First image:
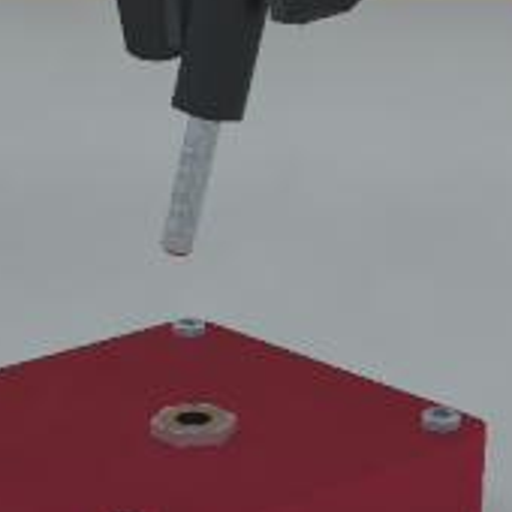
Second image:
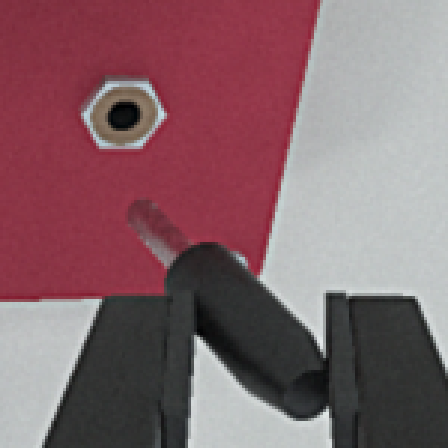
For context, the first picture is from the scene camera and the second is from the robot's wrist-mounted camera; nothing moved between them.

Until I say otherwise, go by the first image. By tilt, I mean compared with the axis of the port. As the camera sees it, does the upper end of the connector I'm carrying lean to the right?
Yes

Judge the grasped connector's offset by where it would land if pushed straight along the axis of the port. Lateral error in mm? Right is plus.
-2.0 mm

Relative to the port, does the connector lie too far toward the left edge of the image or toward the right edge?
It lies too far toward the left edge.

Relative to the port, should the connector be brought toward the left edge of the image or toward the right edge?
It should be brought toward the right edge.

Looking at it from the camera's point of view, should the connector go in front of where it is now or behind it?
front

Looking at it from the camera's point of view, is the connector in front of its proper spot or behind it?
behind
